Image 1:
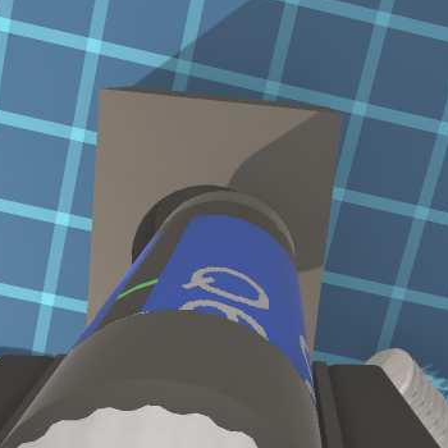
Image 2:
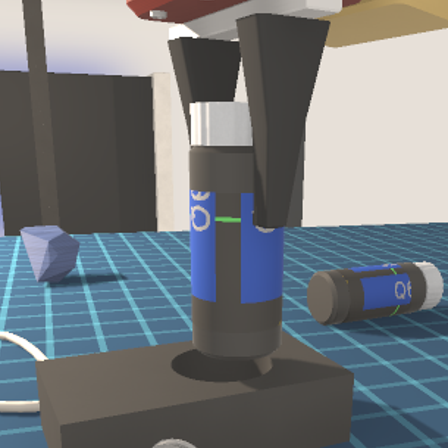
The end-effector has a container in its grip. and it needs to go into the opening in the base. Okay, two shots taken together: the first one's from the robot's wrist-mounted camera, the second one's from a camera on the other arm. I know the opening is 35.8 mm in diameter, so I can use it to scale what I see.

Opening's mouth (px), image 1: (207, 259)
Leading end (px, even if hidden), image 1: (225, 256)
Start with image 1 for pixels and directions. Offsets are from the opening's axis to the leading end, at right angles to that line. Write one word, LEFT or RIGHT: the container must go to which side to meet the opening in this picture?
LEFT
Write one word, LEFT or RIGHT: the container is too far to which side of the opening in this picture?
RIGHT
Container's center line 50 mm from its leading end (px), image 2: (237, 199)
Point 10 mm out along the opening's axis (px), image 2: (222, 335)
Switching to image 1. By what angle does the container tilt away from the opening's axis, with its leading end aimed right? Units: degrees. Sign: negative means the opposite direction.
+1
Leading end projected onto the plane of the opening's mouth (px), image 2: (236, 365)
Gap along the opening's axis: 6.5 mm
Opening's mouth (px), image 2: (222, 362)
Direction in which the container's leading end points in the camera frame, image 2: [-0.01, 0.95, 0.30]
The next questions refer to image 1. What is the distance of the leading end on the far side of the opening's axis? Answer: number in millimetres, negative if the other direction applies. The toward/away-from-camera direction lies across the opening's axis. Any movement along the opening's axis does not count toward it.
-4.5
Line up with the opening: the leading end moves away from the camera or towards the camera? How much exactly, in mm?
Away, 4.5 mm
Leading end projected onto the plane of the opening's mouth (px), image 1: (227, 245)
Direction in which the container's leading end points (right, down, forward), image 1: [0.00, -0.13, 0.99]
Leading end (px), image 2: (237, 347)
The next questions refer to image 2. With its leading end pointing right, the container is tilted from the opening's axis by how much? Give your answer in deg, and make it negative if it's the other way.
0
